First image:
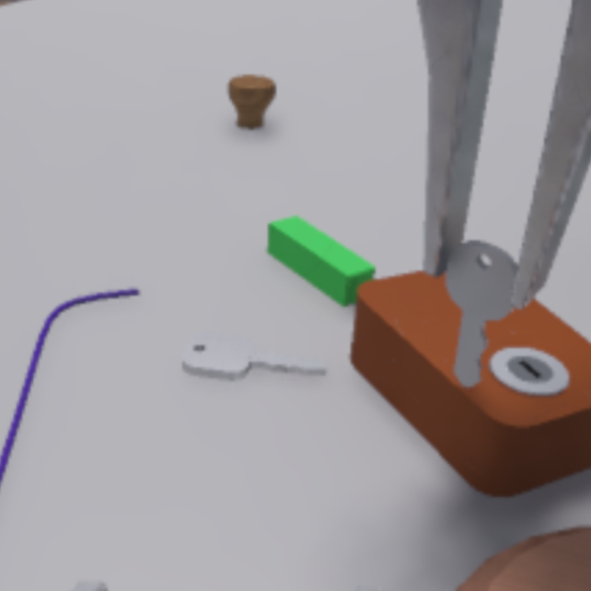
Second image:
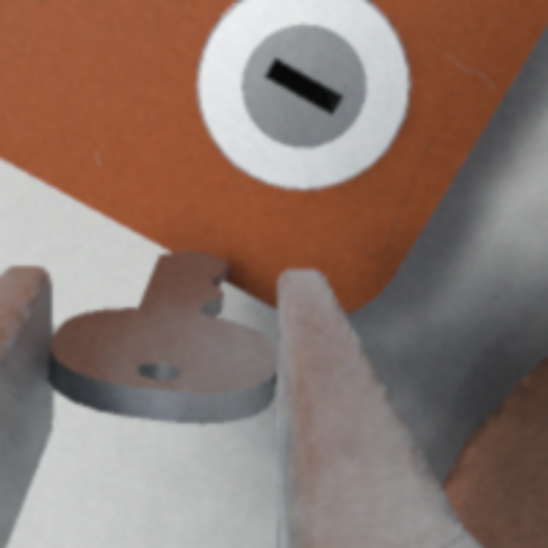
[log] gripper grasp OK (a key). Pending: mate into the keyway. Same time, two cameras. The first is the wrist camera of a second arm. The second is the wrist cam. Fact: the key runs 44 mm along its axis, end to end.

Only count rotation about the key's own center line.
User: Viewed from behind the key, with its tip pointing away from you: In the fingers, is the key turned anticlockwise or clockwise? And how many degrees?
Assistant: Clockwise, 6°

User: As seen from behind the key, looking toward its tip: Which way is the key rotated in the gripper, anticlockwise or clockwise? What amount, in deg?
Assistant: Clockwise, 6°
